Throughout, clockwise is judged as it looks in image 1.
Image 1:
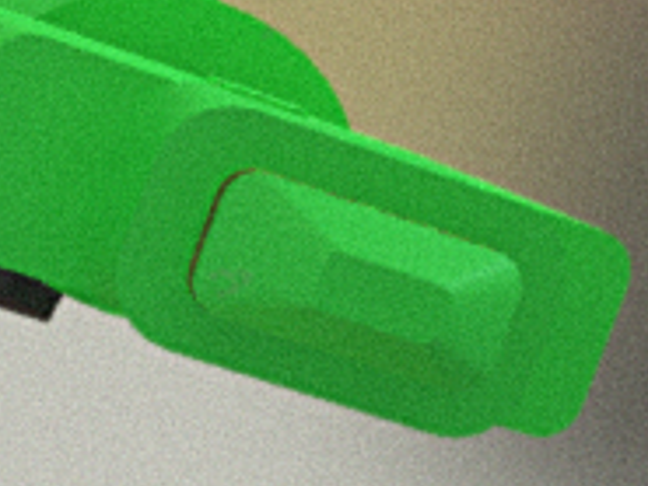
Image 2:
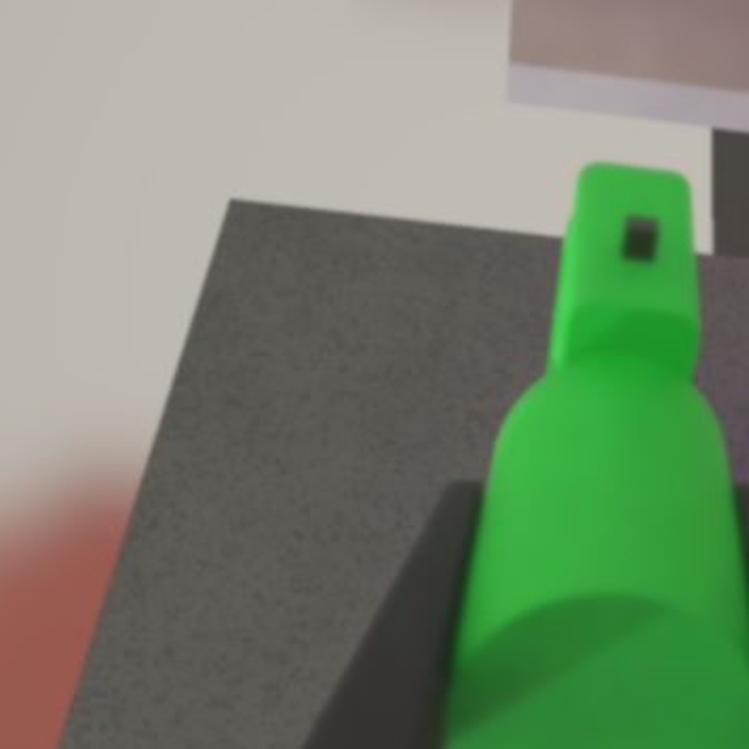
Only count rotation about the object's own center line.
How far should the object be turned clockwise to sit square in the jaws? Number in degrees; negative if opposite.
8
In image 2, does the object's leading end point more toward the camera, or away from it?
Away
